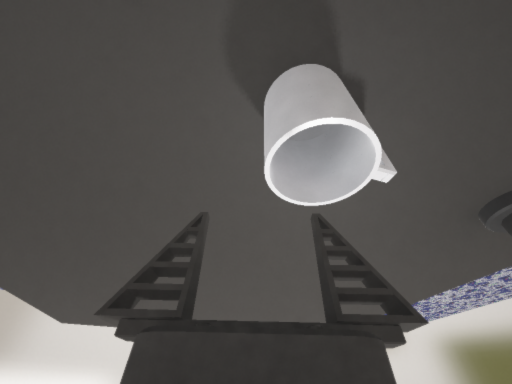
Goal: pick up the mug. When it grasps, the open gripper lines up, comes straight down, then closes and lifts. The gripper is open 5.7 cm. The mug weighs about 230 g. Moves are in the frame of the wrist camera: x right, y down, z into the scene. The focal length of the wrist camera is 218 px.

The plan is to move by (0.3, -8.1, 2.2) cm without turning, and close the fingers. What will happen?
A finger hits the mug on the way in.

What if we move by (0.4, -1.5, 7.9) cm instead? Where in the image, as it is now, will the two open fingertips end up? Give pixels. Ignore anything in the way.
(232, 189) and (294, 190)

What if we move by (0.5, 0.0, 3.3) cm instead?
(226, 209) and (307, 210)

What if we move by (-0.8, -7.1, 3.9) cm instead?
(209, 112) and (287, 112)

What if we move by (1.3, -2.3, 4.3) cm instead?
(238, 178) and (314, 179)
